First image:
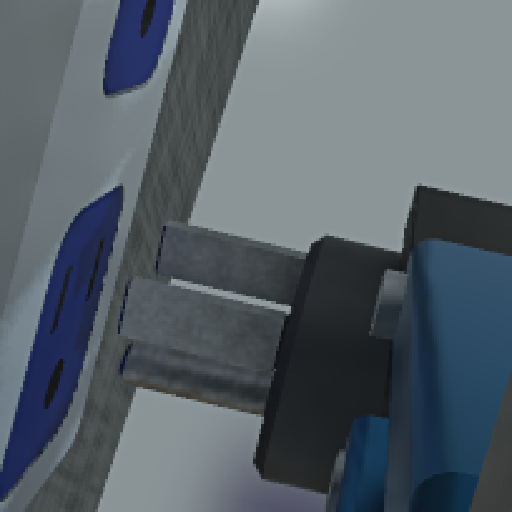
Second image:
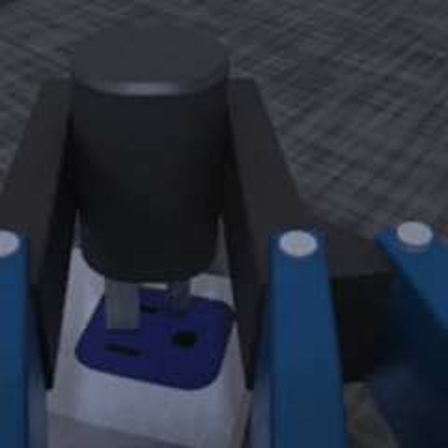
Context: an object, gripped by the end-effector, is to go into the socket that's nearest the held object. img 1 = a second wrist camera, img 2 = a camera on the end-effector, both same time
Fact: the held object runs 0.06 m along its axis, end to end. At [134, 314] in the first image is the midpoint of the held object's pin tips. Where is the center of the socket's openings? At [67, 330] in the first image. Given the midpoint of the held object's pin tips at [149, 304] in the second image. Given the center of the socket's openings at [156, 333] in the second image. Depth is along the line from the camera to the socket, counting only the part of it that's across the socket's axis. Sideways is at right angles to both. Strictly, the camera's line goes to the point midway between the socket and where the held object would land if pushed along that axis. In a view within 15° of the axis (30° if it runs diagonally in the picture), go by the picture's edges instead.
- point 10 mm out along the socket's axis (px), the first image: [158, 350]
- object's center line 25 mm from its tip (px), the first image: [354, 367]
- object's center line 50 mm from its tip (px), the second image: [149, 105]
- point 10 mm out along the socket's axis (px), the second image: [157, 301]
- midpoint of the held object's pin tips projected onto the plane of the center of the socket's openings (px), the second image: [149, 323]
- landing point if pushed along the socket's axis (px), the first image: [79, 302]
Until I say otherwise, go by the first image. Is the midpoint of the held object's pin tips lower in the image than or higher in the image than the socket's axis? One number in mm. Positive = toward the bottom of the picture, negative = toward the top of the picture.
-3.0
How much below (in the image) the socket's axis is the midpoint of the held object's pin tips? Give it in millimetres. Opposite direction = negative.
-3.0
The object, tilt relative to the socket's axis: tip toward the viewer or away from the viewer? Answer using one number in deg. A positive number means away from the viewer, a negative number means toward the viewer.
1
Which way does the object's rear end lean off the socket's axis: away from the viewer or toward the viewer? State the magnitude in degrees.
toward, 1 deg
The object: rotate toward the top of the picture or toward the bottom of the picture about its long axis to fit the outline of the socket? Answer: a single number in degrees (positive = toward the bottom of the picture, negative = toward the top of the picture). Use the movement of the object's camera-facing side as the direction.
-16
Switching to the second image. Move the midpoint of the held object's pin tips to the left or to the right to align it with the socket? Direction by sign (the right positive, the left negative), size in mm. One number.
1.7
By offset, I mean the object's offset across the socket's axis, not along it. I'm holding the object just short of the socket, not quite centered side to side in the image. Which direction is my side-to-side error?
Leftward.
